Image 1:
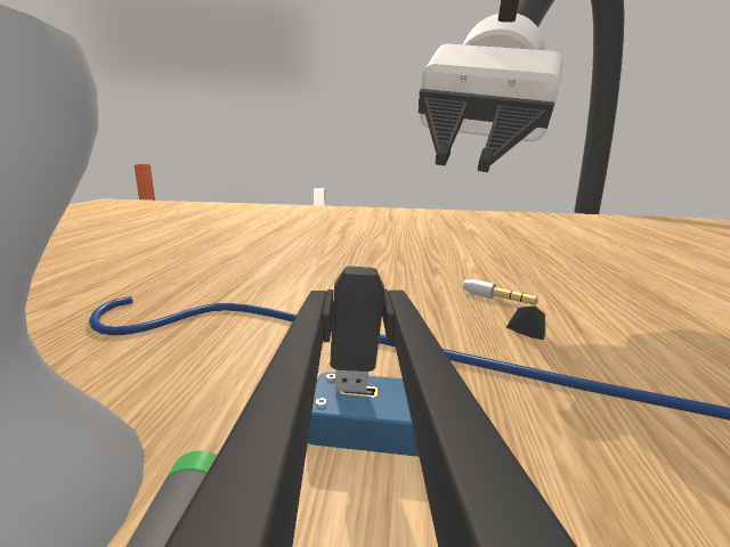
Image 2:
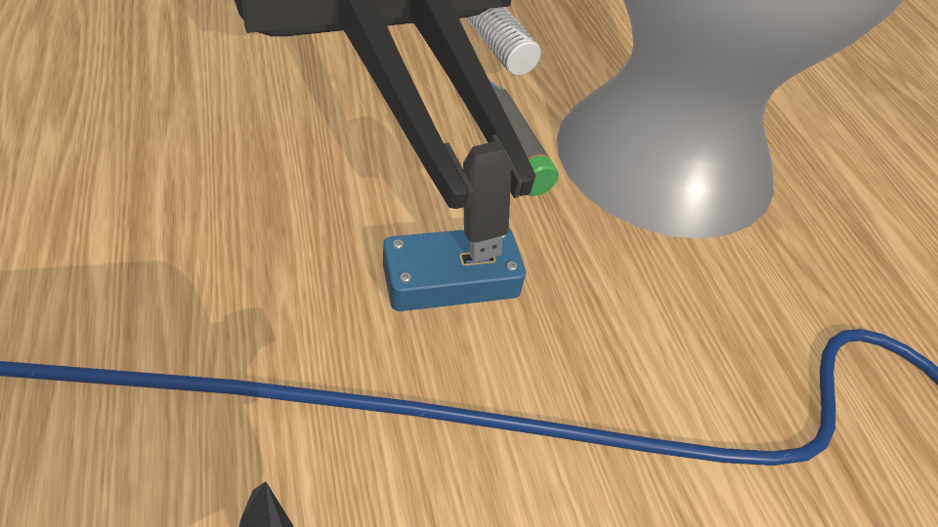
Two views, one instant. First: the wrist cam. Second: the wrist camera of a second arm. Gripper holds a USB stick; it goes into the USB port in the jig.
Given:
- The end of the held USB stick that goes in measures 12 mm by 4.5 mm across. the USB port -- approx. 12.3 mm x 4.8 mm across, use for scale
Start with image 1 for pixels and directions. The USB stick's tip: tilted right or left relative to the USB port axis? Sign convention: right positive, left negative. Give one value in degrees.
-3

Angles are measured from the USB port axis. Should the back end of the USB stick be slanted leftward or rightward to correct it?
It should be slanted leftward.

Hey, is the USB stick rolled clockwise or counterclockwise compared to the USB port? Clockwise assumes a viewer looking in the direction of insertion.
Counterclockwise

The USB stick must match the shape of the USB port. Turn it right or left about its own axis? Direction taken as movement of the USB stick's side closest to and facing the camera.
Left

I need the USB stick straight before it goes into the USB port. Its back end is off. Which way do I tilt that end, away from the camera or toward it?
Away from the camera.

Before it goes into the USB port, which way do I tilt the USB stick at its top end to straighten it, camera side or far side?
Far side
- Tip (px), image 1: (350, 388)
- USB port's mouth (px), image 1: (359, 390)
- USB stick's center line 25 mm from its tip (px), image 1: (355, 334)
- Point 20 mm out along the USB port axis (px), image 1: (359, 343)
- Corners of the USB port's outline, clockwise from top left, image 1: (344, 385), (375, 388), (374, 395), (342, 392)
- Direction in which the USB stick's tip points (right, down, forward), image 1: [-0.08, 0.89, 0.45]
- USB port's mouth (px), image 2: (477, 257)
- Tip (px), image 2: (486, 255)
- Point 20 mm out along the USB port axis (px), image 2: (484, 223)
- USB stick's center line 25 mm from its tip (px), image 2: (486, 205)
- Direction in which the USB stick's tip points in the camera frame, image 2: [0.00, 0.74, 0.67]
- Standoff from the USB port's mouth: 0.8 mm
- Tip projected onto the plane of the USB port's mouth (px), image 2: (485, 257)
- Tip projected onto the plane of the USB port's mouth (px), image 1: (350, 389)

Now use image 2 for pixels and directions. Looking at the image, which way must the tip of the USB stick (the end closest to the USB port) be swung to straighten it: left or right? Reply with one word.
left

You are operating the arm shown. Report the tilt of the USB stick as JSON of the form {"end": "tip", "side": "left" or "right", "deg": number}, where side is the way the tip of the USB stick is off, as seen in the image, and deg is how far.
{"end": "tip", "side": "right", "deg": 8}
